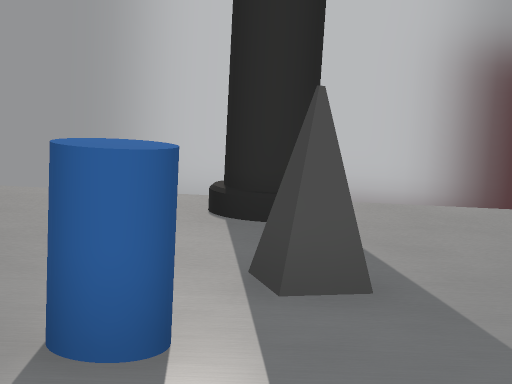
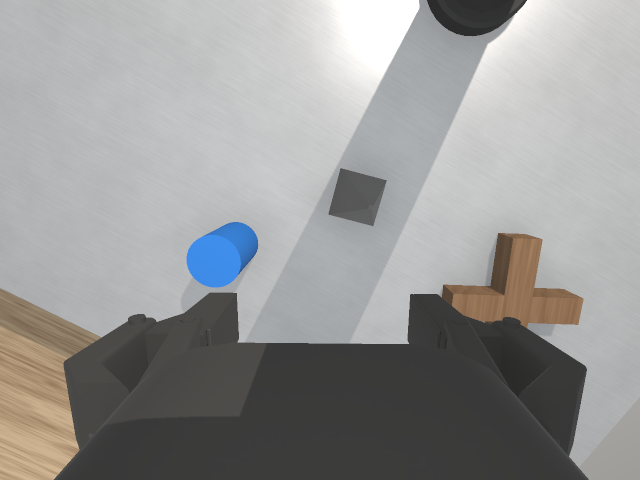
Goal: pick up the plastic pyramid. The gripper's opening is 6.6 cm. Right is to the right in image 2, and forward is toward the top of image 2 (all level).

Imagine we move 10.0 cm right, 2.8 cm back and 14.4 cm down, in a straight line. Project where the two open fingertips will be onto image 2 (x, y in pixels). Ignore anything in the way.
(404, 273) and (483, 274)

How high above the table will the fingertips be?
6.9 cm

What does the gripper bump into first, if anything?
Nothing
